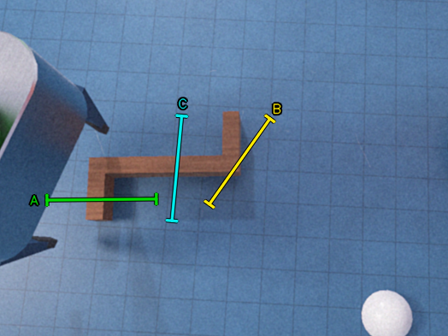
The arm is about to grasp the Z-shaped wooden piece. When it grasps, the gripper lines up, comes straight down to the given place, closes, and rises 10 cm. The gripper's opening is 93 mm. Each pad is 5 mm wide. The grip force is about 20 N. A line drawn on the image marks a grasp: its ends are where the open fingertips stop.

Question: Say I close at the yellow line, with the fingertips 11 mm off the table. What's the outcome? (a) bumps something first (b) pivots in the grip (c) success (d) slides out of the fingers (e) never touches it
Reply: d
